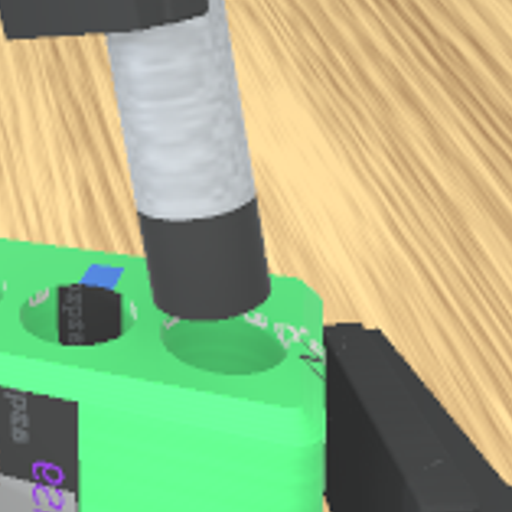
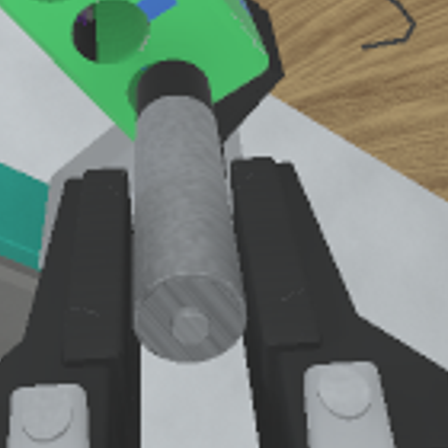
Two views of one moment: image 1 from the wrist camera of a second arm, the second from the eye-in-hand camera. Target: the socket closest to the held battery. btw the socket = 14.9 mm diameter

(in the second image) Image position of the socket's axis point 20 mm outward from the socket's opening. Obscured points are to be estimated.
[179, 169]

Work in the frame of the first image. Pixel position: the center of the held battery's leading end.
[211, 293]

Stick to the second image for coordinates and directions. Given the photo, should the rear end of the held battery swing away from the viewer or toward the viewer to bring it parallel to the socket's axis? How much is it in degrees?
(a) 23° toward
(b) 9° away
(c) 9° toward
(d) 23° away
b

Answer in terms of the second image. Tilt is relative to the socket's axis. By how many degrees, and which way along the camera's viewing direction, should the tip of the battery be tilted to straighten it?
9° toward the camera

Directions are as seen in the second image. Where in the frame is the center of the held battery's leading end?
[173, 91]

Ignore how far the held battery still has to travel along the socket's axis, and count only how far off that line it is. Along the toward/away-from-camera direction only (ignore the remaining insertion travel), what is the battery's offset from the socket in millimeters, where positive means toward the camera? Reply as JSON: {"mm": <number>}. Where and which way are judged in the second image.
{"mm": 3}

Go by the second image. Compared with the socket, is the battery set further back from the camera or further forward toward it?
Further forward

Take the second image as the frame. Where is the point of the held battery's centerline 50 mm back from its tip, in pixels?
[190, 321]

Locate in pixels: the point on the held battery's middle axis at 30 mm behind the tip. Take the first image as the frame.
[169, 52]

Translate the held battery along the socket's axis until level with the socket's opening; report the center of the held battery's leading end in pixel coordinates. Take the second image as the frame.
[170, 78]

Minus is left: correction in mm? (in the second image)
-2 mm

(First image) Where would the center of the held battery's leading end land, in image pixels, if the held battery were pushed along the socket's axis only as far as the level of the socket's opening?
[211, 322]

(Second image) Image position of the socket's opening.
[164, 90]

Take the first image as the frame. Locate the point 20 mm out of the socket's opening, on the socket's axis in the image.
[225, 173]

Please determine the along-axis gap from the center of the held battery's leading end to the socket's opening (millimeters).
4 mm

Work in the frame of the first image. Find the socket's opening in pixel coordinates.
[223, 336]

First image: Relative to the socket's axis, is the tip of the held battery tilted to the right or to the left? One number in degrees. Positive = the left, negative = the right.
-10

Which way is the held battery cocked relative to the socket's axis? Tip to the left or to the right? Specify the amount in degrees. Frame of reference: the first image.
right, 10°
